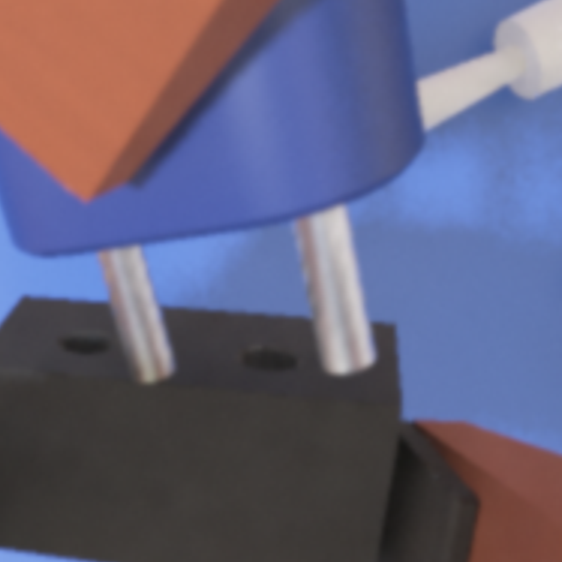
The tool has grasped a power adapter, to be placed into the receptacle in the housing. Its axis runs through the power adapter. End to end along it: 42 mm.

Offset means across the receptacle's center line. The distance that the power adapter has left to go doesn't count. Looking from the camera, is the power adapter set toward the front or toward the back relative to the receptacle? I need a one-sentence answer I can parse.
It is set toward the front.
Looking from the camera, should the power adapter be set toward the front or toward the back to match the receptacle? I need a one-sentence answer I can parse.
It should be set toward the back.
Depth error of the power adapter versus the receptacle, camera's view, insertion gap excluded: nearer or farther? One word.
nearer
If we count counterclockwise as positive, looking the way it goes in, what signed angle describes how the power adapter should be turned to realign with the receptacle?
17°
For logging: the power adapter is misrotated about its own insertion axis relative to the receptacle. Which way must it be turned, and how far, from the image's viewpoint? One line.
counterclockwise 17 degrees
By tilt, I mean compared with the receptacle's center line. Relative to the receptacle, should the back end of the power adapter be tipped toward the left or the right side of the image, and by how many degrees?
Toward the right side, 17 degrees
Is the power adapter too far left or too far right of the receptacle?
right
